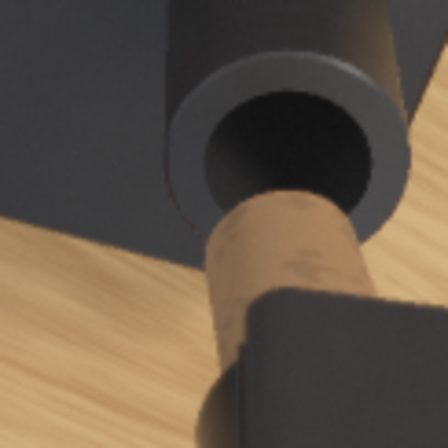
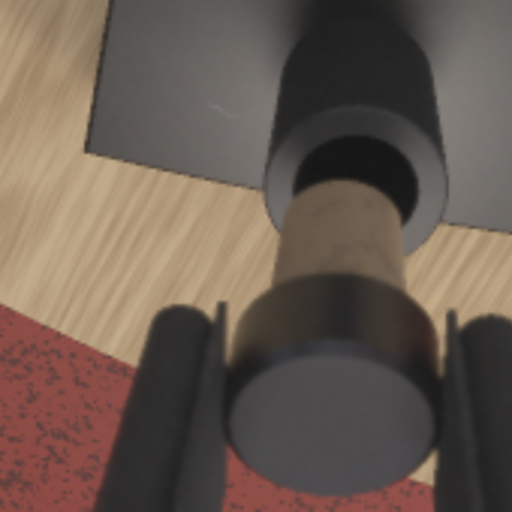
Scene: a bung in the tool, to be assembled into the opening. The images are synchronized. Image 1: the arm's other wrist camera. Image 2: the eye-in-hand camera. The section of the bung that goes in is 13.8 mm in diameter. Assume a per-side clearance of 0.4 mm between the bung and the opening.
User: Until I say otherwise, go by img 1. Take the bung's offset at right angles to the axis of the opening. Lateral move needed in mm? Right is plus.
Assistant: 1.1 mm

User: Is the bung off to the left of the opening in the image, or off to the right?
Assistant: It's off to the left.

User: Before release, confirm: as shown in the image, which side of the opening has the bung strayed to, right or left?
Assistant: Left

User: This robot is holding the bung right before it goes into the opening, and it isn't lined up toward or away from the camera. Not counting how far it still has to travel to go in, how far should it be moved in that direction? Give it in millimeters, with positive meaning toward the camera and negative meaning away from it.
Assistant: +1.3 mm

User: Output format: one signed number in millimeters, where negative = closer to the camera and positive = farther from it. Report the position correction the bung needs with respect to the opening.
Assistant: -1.3

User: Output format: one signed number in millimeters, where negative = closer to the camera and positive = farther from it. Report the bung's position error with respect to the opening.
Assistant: 1.3

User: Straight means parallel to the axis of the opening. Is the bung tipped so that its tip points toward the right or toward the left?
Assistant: Its tip points toward the left.

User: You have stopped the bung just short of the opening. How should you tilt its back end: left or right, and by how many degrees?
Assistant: Left, 6°
